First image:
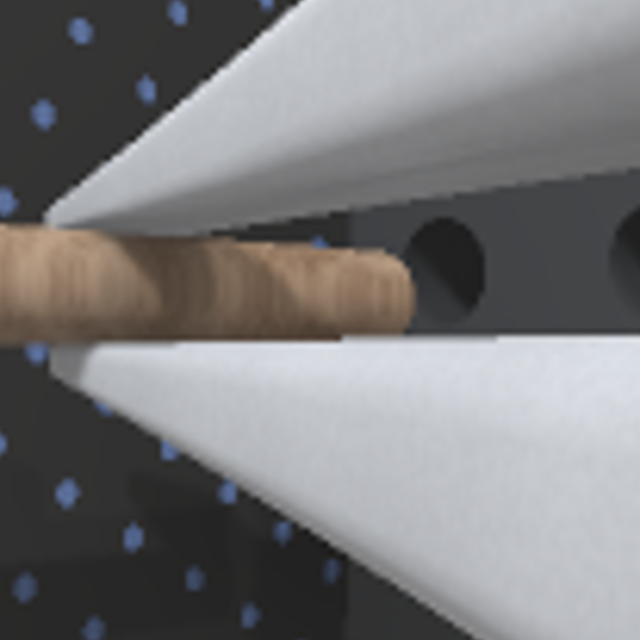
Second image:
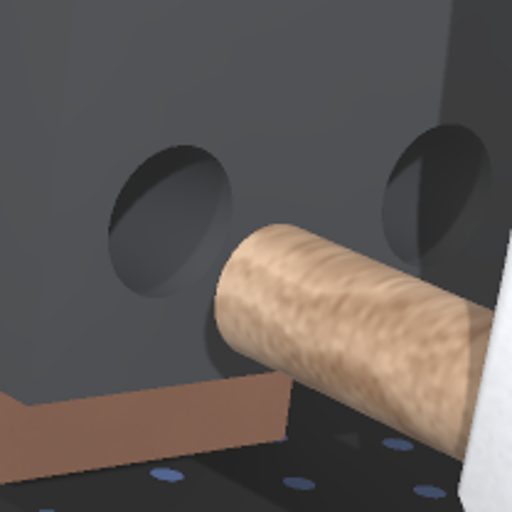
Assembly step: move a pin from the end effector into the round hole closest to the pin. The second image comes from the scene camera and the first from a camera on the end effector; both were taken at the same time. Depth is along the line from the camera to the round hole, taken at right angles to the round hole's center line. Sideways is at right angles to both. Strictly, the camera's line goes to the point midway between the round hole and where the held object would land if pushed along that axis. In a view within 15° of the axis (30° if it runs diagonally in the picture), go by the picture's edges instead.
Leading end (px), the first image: x=377, y=299
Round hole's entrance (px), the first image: x=442, y=272
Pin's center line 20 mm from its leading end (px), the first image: x=244, y=294
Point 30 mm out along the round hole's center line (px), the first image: x=249, y=258
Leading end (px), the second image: x=268, y=290
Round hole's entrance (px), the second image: x=171, y=221
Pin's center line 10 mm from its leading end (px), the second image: x=366, y=335
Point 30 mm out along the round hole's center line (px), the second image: x=472, y=357
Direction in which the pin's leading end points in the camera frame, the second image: [-0.57, -0.25, 0.79]
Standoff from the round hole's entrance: 8 mm
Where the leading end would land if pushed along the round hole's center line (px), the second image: x=198, y=257
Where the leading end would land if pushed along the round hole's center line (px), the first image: x=421, y=301
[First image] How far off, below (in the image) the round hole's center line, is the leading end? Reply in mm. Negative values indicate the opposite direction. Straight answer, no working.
3
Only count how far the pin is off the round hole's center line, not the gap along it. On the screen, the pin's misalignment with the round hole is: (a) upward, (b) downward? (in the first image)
(b) downward
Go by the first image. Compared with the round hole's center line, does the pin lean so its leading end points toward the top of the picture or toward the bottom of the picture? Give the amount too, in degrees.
0°
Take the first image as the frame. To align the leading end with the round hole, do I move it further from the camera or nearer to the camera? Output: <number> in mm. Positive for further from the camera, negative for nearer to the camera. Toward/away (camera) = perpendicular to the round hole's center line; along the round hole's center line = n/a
-3
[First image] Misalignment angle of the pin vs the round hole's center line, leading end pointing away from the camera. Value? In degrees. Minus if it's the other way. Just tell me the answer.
0
